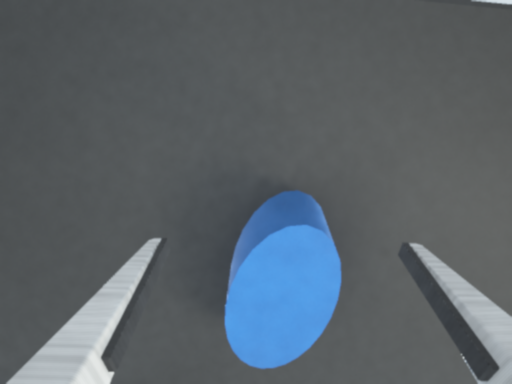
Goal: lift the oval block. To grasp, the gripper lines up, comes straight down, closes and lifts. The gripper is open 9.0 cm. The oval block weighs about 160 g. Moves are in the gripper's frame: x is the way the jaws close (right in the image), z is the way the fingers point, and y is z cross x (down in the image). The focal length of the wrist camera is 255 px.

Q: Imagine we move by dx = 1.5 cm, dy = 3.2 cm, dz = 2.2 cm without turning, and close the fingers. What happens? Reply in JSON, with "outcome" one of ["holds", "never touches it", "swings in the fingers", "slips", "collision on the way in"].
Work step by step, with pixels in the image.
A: Open fingertips: [219, 262] and [391, 265]
Their height above the table: 2.4 cm
Way in: clear.
The fingers overlap it by 0.7 cm from their tips.
Width at the pads: 5.2 cm
Once gripped, the pads press on it about 15° from head-on.
Weight: about 160 g
Center of mass: [277, 289], 3.2 cm horizontally from the middle of where it's gripped
The pads can hold that.
Answer: {"outcome": "holds"}

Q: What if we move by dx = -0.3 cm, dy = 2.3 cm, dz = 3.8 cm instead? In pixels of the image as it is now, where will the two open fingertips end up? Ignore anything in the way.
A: [190, 228] and [350, 231]

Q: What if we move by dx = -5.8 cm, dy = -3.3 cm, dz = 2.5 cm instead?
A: [37, 139] and [252, 142]

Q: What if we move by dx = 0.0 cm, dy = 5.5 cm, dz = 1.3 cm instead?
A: [192, 304] and [359, 308]
